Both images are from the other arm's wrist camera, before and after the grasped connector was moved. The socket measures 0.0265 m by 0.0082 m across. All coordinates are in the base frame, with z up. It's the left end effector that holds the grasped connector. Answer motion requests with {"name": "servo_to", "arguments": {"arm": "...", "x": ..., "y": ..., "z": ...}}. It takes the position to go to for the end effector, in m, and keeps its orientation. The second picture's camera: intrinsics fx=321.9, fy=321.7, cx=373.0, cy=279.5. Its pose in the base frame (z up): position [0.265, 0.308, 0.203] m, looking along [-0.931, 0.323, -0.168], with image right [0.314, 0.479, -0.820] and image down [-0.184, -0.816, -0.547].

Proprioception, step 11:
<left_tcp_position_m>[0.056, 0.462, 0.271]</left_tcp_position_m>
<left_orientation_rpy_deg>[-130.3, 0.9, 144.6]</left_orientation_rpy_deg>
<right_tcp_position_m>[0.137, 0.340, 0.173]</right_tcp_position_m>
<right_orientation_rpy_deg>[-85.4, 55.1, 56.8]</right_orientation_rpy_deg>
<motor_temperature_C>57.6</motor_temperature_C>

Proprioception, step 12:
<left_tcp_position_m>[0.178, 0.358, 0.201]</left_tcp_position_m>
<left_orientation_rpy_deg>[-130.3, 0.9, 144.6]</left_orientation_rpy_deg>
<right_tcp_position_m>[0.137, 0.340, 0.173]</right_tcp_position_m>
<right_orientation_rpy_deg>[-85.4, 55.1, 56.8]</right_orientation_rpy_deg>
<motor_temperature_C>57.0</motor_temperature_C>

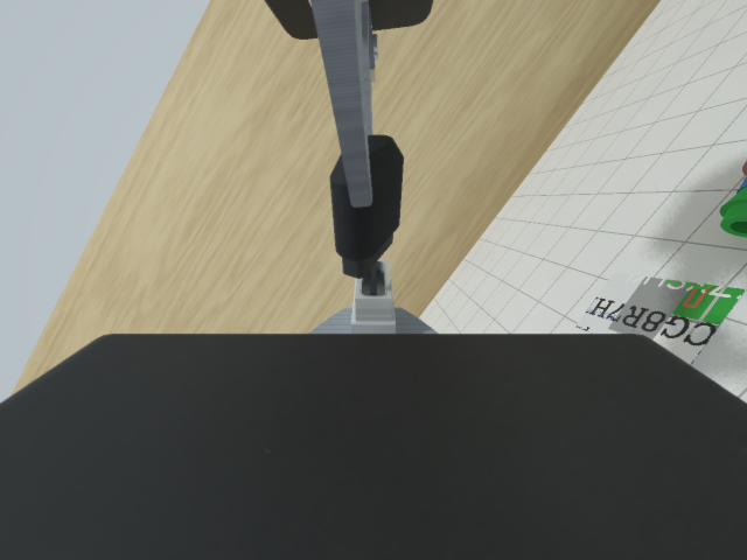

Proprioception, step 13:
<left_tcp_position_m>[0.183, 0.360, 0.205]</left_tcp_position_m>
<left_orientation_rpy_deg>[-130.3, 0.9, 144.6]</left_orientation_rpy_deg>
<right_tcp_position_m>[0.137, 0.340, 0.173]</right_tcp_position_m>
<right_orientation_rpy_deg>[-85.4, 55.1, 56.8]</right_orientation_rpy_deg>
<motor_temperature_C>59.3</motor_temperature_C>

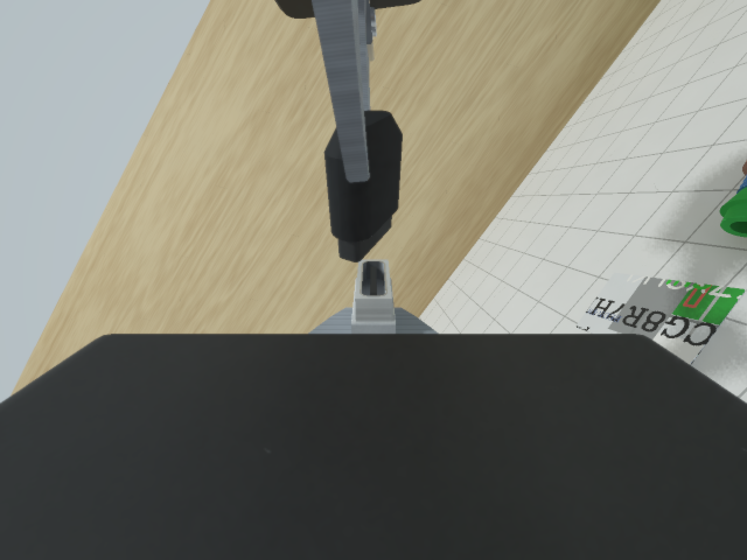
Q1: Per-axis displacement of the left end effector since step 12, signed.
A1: [0.005, 0.002, 0.004]

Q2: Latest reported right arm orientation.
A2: [-85.4, 55.1, 56.8]
